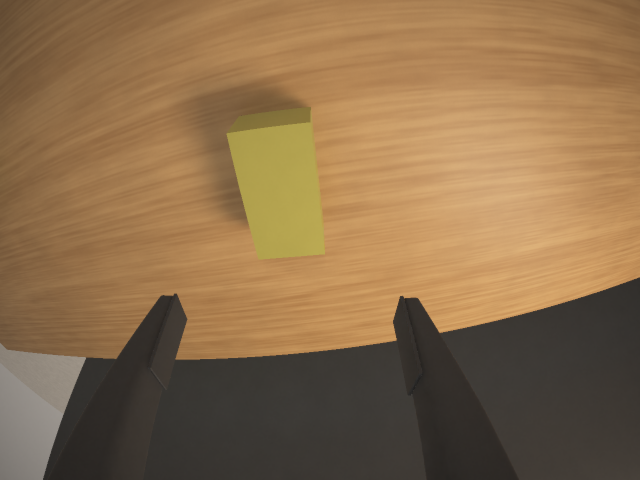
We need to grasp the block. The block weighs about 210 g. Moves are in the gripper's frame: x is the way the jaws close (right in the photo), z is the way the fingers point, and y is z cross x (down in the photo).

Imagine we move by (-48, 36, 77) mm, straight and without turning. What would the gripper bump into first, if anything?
Nothing

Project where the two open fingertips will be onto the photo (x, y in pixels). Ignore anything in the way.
(164, 253) and (290, 254)

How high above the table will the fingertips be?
77 mm

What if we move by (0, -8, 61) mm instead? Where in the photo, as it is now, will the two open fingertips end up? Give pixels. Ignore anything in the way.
(212, 211) and (376, 211)

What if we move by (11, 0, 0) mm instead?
(207, 307) and (421, 307)
